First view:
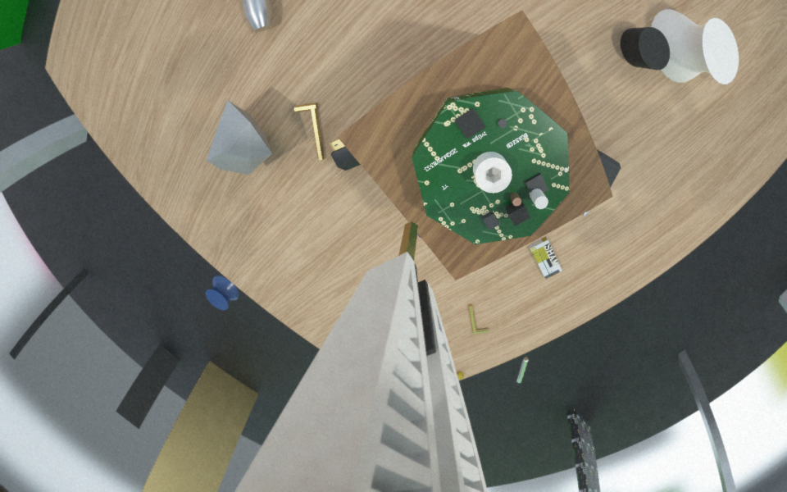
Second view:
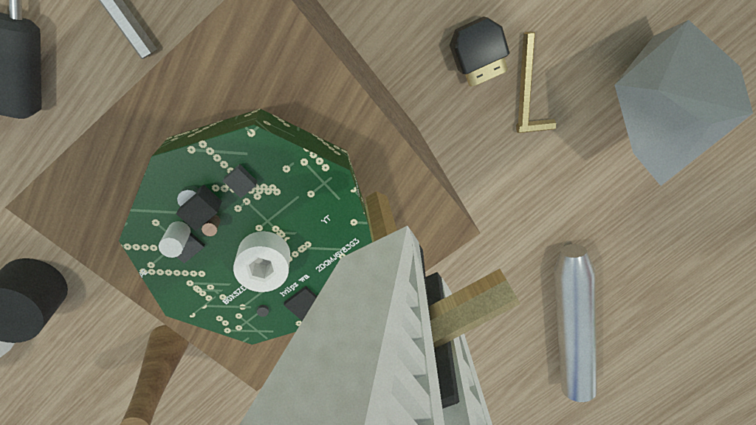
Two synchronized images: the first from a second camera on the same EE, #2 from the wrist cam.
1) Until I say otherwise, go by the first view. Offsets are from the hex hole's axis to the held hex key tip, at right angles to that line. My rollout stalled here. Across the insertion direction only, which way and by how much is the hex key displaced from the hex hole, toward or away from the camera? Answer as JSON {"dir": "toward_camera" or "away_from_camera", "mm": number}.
{"dir": "away_from_camera", "mm": 15.7}
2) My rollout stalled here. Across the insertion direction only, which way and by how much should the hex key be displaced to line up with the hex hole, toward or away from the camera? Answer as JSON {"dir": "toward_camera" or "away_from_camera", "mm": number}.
{"dir": "toward_camera", "mm": 15.7}
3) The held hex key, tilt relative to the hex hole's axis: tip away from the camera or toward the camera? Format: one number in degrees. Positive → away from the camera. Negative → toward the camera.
0
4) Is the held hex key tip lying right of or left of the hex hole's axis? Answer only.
Left
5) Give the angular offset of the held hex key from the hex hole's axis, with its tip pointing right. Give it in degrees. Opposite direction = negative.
0
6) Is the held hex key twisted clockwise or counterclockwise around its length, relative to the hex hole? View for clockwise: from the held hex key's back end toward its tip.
Clockwise
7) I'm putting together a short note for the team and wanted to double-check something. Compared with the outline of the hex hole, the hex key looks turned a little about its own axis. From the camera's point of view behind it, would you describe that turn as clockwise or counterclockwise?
Clockwise
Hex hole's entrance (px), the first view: (493, 175)
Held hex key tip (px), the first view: (411, 227)
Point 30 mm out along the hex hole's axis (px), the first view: (510, 212)
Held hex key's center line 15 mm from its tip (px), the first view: (407, 249)
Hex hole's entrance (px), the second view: (261, 269)
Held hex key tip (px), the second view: (376, 201)
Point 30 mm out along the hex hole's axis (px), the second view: (246, 348)
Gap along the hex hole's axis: 6.7 mm
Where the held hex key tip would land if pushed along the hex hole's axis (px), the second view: (373, 190)
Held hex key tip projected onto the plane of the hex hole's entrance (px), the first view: (412, 219)
